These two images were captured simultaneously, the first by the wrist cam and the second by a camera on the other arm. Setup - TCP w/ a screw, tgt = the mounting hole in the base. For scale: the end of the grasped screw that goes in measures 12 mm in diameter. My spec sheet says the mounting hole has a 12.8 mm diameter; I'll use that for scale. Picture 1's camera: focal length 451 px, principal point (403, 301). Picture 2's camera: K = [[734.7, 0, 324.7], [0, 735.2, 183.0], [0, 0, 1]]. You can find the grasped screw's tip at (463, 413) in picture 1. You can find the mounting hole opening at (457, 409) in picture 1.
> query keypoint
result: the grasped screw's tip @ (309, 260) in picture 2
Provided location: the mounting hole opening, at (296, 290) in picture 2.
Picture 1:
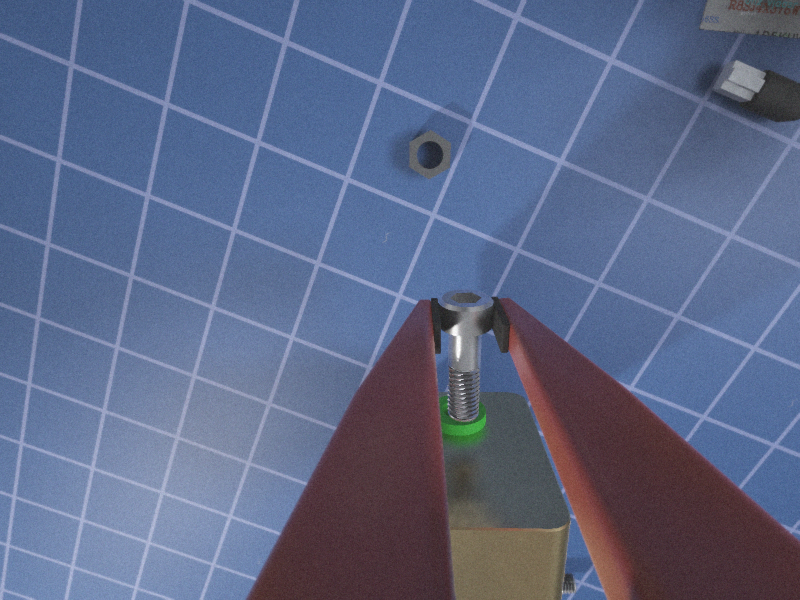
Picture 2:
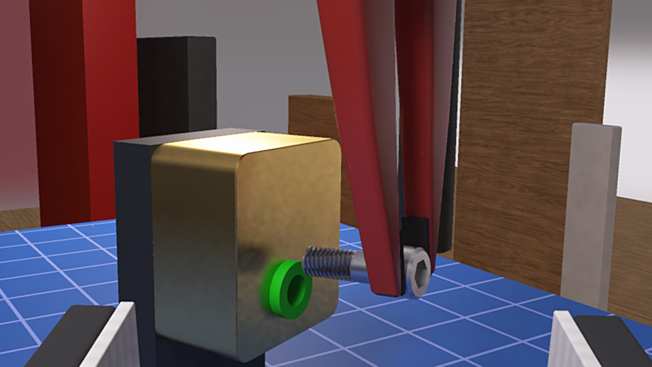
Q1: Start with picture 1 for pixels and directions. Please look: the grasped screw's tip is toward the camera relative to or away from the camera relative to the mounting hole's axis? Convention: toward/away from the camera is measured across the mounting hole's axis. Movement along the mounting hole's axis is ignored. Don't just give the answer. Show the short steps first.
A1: Picture 1: tip at (463, 413), mounting hole at (457, 409)
Picture 2: tip at (309, 260), mounting hole at (296, 290)
Let g be the gap along the axis, d the offset away from picture 1's camera, and s the offset to the right in picture 1
s ≈ 2.2 mm
In picture 1 it looks -1.3 mm out along the axis: 0.85 g + 0.53 d = -1.3
In picture 2 it looks -12.2 mm across the axis (down is positive): 0.95 d + 0.3 s = -12.2
Solving: g = 6.9 mm, d = -13.5 mm
Answer: toward
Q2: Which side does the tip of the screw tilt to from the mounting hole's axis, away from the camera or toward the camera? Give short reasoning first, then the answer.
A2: If it were straight, the screw would be seen about 57° from end-on
It's seen about 54° from end-on
Its rear end leans 57 - 54 = 3° toward the camera, so its tip points away from the camera
Answer: away
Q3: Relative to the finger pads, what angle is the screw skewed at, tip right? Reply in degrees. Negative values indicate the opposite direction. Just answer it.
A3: 0
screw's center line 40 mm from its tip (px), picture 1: (465, 316)
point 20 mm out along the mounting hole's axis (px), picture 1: (458, 365)
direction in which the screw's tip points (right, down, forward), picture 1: [0.03, 0.92, 0.38]
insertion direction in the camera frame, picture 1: [0.03, 0.95, 0.32]
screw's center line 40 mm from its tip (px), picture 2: (403, 271)
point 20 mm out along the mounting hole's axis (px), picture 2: (339, 300)
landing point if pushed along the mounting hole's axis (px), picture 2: (294, 258)
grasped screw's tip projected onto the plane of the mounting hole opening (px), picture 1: (462, 428)
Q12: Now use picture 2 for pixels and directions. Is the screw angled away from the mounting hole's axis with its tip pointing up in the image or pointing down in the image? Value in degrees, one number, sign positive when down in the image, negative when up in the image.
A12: 3
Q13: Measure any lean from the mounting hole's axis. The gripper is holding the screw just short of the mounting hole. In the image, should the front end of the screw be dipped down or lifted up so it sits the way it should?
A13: up
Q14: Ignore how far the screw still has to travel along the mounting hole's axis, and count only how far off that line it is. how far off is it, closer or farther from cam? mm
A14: closer, 5.8 mm
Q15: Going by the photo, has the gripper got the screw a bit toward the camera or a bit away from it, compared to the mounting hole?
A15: A bit toward the camera, 5.8 mm.
